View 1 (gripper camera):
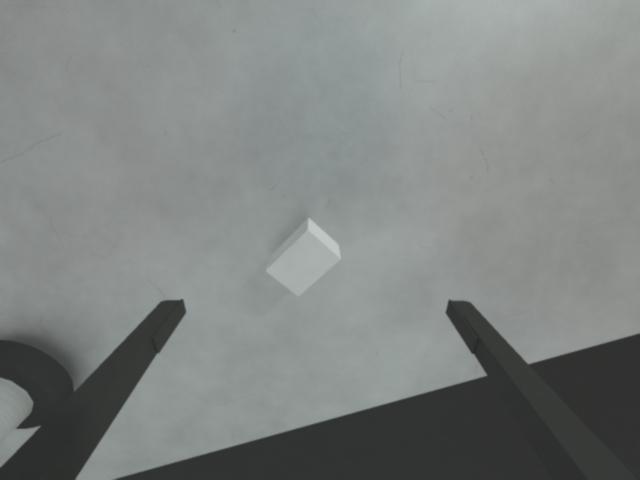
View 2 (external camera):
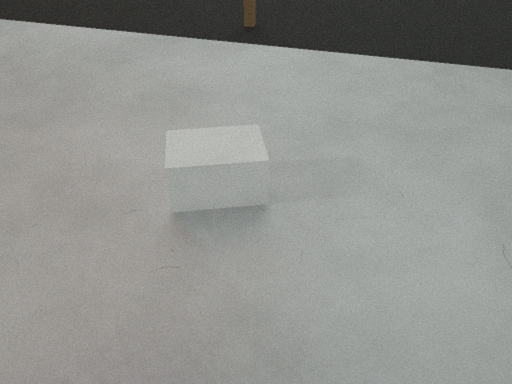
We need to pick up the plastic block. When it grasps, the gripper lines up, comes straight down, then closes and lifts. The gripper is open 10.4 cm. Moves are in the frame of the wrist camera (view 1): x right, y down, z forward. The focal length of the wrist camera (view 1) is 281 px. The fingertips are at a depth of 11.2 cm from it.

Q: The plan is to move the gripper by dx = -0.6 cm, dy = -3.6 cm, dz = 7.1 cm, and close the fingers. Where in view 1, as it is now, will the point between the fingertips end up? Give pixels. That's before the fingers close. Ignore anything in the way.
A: (308, 225)

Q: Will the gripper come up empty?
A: Yes.

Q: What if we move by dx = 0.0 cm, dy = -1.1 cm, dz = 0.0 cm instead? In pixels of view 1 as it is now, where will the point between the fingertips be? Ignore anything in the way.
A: (316, 279)

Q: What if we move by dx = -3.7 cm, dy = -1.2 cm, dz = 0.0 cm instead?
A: (223, 275)

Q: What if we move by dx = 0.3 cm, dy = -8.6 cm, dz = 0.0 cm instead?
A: (324, 88)

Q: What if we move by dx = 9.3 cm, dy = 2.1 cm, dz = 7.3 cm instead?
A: (459, 310)

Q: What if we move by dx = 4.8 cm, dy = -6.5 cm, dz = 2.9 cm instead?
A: (412, 162)

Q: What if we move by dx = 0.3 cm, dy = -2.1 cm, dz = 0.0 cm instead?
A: (325, 253)

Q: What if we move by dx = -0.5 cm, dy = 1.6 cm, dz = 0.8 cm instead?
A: (304, 339)

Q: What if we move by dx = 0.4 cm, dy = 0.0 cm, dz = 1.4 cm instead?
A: (325, 298)
